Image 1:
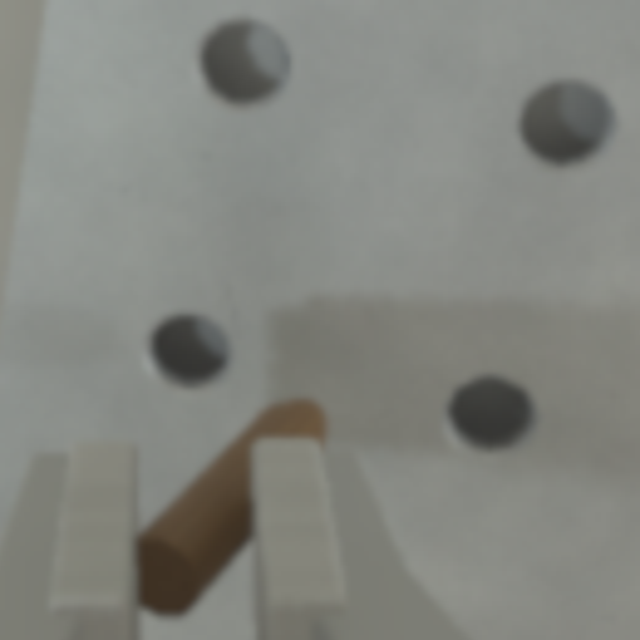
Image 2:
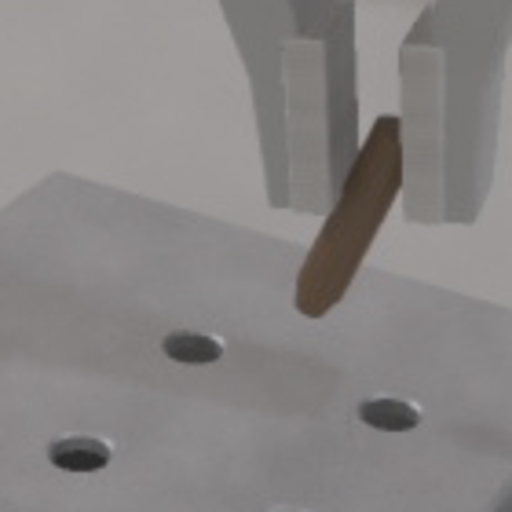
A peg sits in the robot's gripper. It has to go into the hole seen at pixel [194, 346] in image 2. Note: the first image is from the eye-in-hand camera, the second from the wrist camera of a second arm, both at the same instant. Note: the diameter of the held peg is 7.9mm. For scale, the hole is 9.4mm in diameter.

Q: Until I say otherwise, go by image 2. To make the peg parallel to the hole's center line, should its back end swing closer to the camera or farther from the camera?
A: Farther

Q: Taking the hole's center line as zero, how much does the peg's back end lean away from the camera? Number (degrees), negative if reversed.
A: -4.8

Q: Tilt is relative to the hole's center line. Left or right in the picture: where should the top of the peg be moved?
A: Left

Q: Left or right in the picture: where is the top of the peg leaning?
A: Right

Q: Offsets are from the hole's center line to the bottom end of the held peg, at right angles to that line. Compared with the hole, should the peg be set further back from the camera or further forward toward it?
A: Further back
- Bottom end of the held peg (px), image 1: x=305, y=419
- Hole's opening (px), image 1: x=489, y=417
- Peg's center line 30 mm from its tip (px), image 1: x=182, y=553
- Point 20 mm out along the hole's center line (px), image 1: x=501, y=502
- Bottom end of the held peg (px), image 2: x=309, y=307
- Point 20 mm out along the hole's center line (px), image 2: x=199, y=240
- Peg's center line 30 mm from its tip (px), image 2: x=387, y=156
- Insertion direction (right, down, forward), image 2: [-0.05, 0.87, 0.50]
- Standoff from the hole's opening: 15.8 mm
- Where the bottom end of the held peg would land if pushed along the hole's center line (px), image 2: x=301, y=392
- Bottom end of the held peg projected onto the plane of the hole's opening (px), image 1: x=312, y=359
